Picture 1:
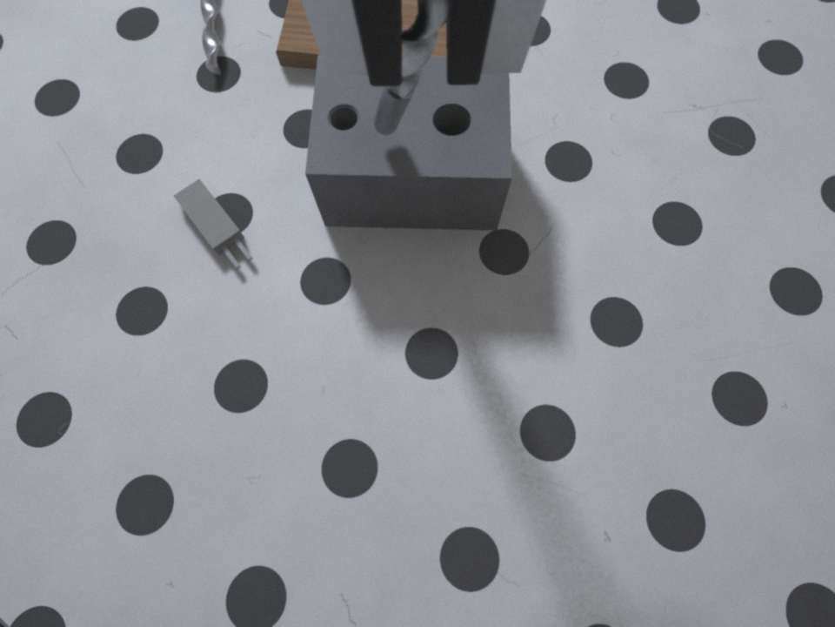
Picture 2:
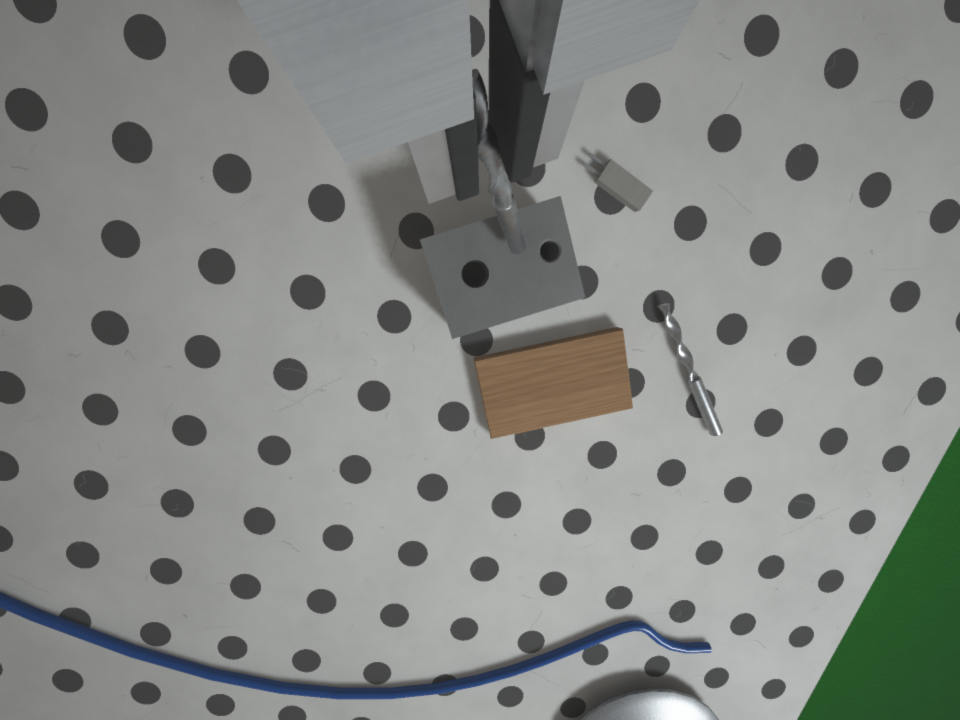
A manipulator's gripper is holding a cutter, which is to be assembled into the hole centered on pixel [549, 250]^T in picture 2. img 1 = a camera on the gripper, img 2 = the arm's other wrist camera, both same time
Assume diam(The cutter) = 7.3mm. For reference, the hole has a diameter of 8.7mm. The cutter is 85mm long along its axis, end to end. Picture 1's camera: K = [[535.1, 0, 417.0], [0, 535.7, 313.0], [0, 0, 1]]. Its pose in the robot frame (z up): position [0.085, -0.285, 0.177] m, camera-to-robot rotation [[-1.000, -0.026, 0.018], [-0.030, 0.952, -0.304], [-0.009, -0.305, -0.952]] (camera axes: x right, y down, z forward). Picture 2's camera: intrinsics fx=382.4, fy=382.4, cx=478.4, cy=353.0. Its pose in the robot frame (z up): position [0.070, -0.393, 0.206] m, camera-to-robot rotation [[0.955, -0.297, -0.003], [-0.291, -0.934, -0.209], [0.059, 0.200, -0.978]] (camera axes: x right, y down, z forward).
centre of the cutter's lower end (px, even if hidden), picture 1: [385, 123]
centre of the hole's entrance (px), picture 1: [343, 117]
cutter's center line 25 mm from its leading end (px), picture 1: [394, 99]
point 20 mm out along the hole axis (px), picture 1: [333, 70]
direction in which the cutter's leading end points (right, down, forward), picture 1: [-0.15, -0.10, 0.98]
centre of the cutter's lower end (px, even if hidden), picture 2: [518, 246]
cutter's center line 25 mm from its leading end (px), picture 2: [509, 218]
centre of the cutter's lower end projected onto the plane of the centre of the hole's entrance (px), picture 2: [516, 247]
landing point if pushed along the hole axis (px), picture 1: [386, 133]
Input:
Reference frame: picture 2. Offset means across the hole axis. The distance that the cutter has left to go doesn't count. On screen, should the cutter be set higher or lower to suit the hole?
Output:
lower
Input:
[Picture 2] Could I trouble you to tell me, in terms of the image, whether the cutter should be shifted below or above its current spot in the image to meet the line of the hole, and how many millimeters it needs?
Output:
Below, 1.4 mm
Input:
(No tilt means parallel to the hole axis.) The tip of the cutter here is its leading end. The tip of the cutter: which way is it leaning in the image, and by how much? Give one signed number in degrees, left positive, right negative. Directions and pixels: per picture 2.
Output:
-16°
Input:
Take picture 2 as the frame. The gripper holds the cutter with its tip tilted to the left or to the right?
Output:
The tip is tilted to the right.
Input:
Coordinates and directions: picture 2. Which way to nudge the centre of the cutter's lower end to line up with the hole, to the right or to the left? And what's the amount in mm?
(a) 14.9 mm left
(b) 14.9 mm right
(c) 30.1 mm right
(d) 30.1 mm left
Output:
b
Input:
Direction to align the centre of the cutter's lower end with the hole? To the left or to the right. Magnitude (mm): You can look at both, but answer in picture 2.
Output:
14.9 mm right
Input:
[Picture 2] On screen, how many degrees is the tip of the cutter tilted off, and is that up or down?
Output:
19°, down
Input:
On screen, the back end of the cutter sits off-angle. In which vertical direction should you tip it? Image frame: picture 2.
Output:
Down
